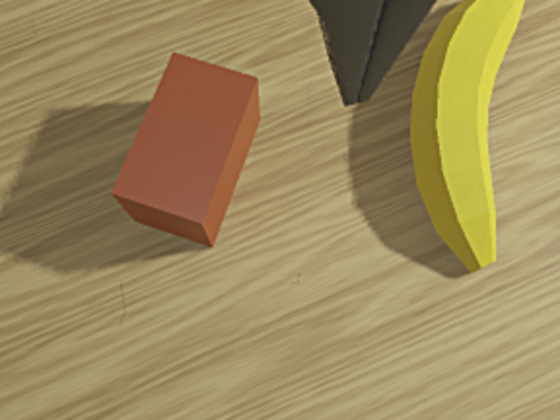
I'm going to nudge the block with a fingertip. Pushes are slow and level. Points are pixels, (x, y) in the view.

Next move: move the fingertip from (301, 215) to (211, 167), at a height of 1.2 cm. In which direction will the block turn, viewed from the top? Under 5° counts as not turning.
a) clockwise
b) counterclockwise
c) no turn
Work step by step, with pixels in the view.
In the view, it goes mostly left.
The center of mass is at (193, 152). Projected to the push's height, it's at (196, 161).
The push's line passes through the center of mass.
Pushing left, through the center of mass, slides it with almost no turn.
Answer: c
